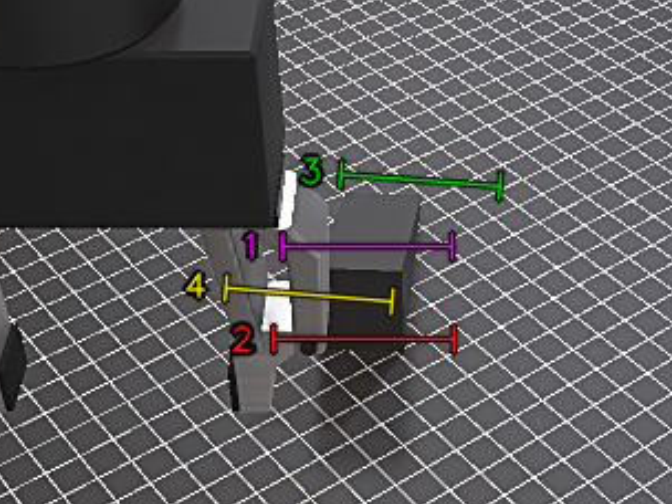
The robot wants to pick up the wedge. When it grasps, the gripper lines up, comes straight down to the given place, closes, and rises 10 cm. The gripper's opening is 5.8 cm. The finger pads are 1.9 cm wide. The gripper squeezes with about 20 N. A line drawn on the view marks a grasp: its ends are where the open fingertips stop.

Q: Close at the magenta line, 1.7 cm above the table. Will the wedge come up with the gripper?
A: Yes
